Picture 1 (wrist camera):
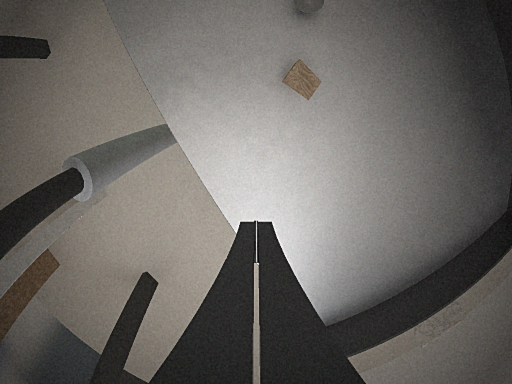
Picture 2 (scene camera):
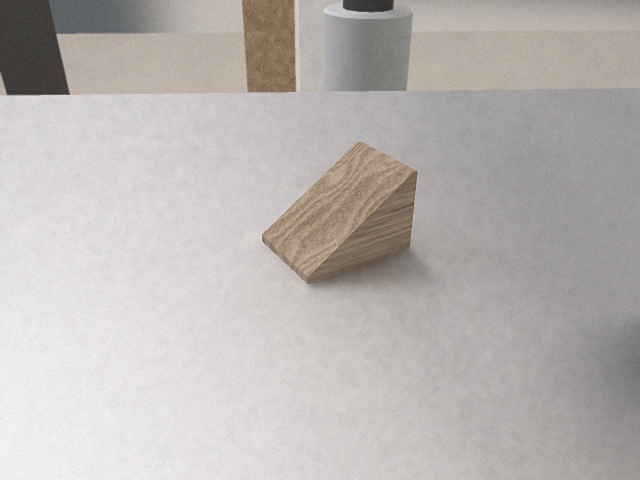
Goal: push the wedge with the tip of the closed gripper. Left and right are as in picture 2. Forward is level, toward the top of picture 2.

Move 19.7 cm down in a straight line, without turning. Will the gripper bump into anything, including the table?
No.
